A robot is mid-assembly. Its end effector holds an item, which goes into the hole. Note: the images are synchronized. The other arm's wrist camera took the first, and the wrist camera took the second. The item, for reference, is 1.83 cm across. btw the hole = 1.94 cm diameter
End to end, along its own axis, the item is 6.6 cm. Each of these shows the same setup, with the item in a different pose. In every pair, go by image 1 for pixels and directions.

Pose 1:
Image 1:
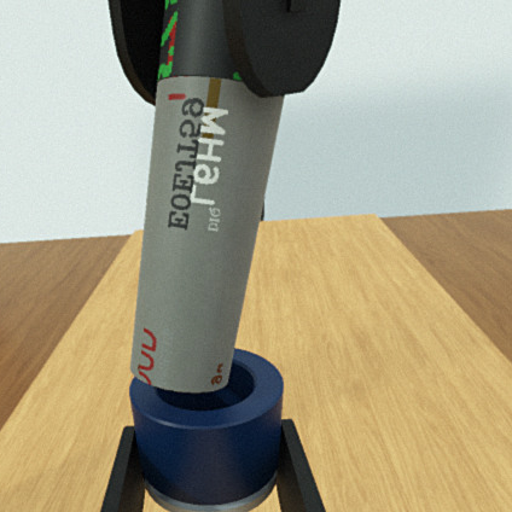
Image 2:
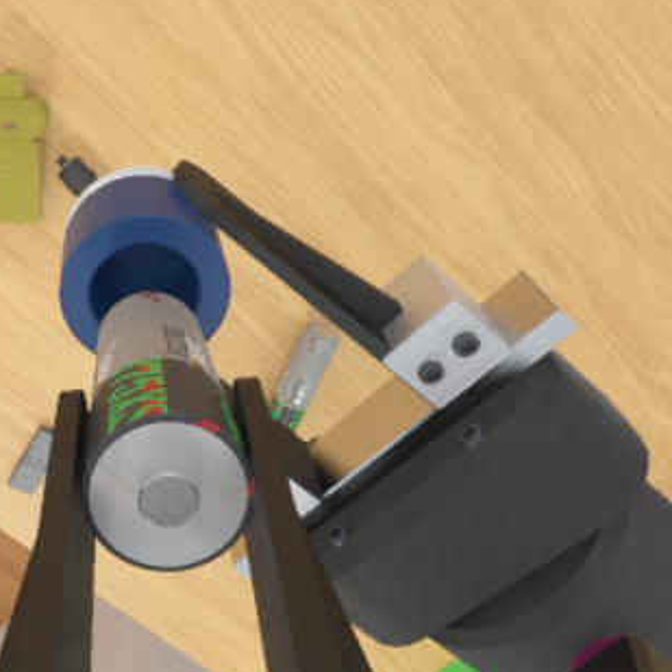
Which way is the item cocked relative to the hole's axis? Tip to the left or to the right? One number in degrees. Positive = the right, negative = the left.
-12.2

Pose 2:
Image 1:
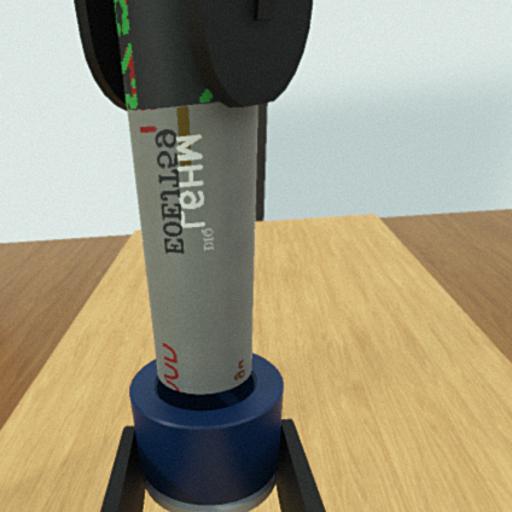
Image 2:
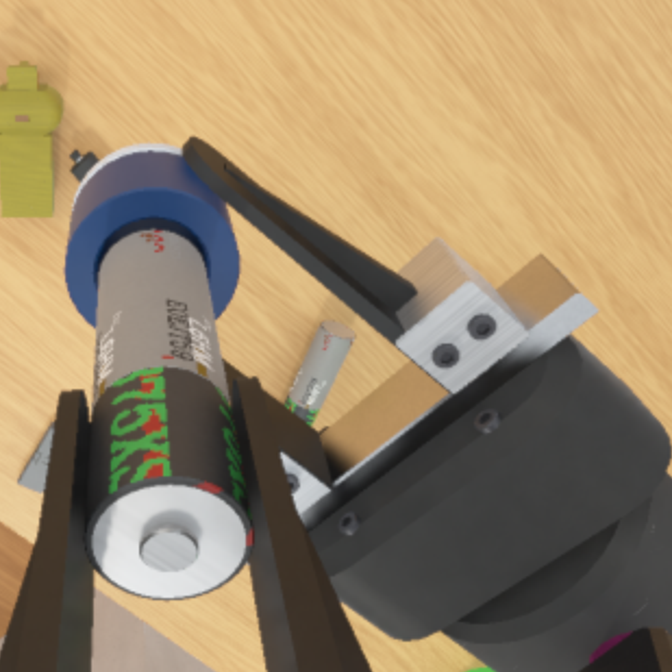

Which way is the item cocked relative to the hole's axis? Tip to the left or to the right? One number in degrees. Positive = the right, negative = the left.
0.0

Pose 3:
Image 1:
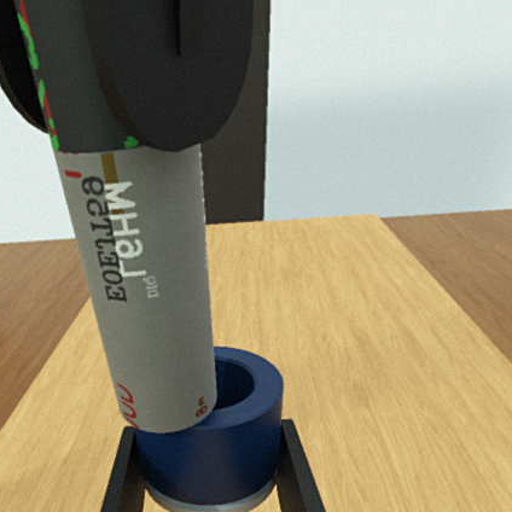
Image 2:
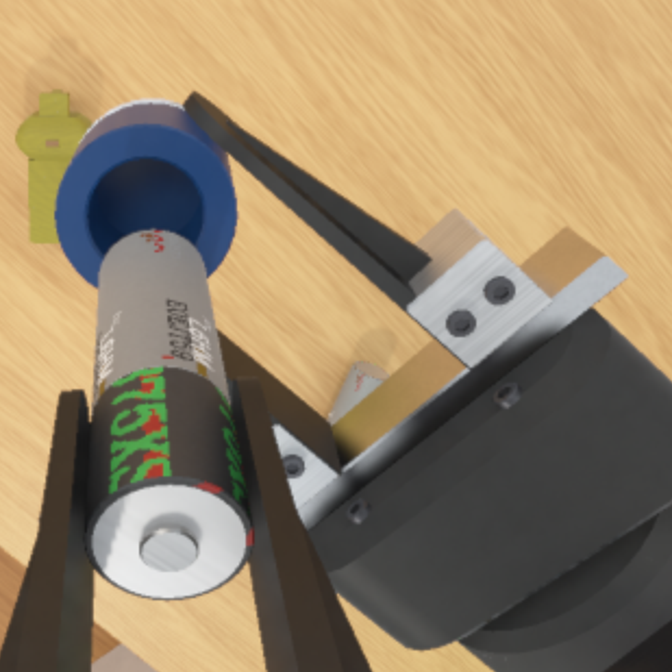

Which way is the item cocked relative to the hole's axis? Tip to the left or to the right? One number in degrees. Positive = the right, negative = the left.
+2.1

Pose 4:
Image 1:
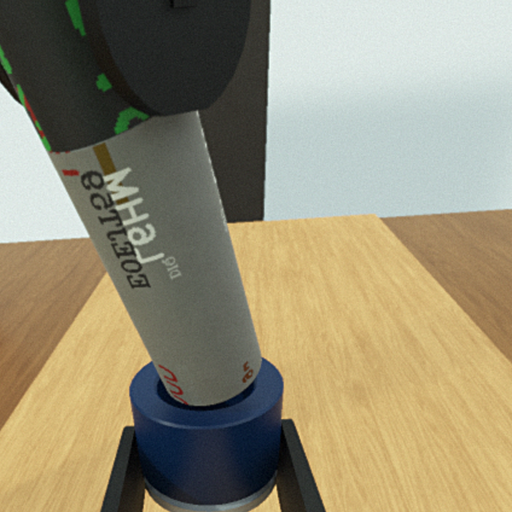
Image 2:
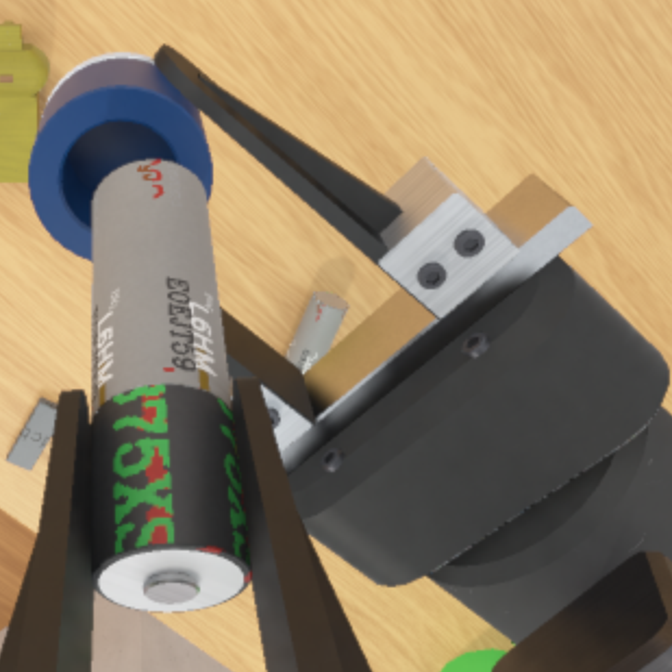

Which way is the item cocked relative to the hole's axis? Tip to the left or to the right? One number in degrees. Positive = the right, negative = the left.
+13.9
